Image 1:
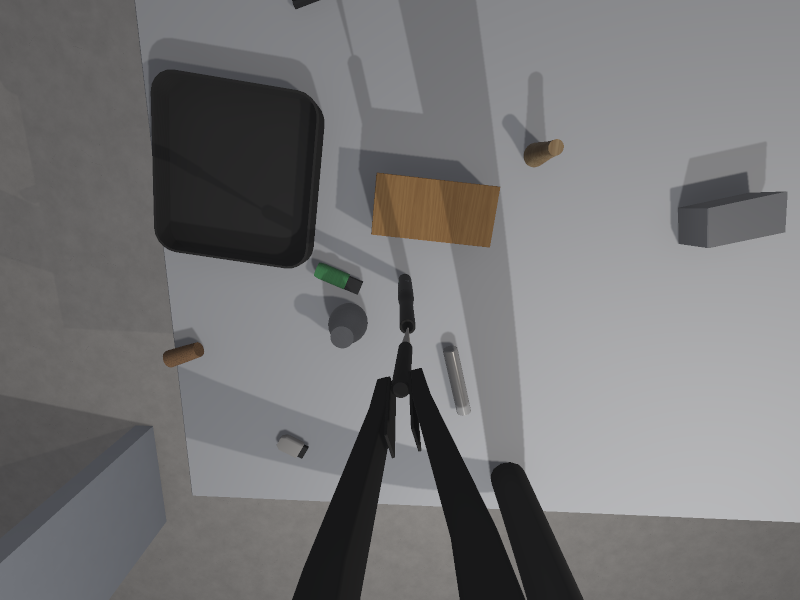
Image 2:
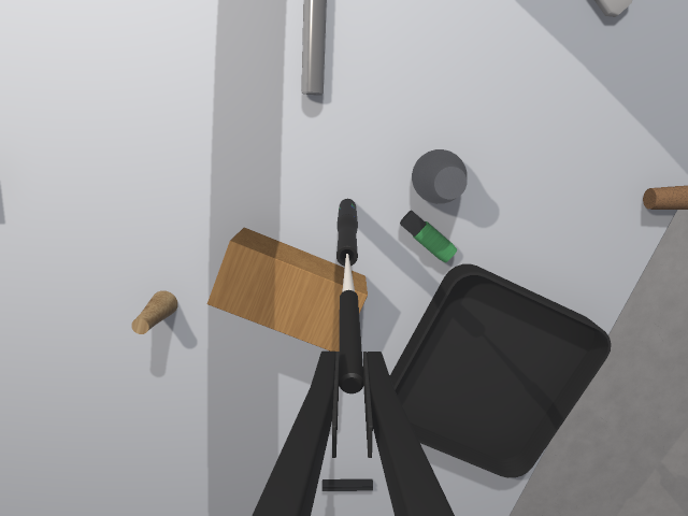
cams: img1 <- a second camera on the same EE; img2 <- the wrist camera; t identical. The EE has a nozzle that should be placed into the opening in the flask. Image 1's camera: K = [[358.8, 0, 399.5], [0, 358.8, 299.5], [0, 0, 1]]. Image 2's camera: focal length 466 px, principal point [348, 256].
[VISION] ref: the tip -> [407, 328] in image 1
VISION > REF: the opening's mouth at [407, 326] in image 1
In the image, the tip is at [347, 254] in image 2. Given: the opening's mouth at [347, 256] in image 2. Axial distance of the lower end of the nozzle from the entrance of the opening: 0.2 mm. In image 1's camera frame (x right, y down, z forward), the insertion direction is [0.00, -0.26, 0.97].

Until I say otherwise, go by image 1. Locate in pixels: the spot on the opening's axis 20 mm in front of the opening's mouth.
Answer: [408, 336]

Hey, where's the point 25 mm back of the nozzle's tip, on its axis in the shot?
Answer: [406, 336]

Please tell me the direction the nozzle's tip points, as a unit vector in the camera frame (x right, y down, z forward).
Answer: [0.05, -0.15, 0.99]

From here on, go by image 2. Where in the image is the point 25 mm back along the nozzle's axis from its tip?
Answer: [347, 273]

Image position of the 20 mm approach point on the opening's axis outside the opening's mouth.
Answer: [347, 266]

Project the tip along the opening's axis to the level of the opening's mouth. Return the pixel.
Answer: [347, 254]

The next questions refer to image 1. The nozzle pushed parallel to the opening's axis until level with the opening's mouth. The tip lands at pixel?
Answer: [407, 328]

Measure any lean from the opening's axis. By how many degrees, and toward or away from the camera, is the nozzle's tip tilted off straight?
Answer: 7 degrees, away from the camera.

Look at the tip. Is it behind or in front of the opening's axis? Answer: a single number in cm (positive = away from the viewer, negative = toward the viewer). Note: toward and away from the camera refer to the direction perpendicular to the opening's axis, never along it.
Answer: 0.12

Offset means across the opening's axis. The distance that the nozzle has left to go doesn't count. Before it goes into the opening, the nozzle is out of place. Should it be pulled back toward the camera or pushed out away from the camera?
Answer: Pulled back

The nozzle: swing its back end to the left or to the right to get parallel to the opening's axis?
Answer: Right
